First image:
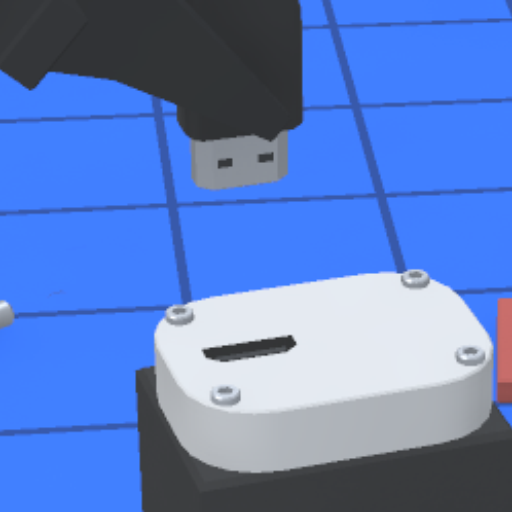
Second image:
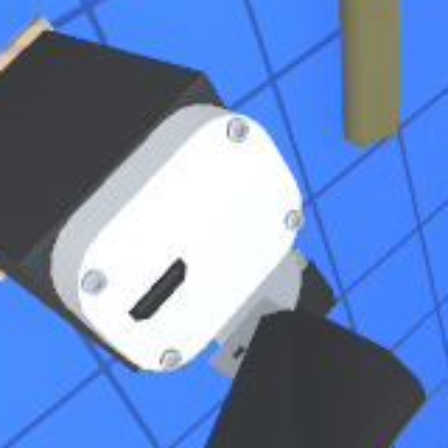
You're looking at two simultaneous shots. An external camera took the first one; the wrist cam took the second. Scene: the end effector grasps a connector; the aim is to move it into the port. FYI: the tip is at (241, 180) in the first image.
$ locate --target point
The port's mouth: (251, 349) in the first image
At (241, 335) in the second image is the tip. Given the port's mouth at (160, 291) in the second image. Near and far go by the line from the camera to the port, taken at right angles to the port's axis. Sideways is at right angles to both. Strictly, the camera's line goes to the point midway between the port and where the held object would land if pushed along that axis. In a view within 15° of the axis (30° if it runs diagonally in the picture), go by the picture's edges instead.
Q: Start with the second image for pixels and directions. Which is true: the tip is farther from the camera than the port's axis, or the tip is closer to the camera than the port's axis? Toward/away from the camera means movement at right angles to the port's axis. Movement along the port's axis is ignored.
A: Closer
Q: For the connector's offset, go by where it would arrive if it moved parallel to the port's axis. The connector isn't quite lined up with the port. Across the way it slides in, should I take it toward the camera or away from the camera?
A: away
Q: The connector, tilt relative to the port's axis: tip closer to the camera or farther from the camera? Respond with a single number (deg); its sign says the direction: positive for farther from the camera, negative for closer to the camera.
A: 0
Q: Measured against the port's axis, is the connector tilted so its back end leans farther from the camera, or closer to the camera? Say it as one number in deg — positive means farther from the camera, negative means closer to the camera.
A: 0
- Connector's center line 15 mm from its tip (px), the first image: (239, 86)
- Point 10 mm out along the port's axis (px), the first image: (249, 291)
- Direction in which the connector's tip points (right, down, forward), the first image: [-0.04, 0.82, 0.57]
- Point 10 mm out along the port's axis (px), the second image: (191, 310)
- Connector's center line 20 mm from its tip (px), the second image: (324, 386)
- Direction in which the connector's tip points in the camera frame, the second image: [-0.66, -0.38, 0.65]
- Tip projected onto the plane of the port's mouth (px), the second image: (152, 281)
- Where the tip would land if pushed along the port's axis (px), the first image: (246, 339)
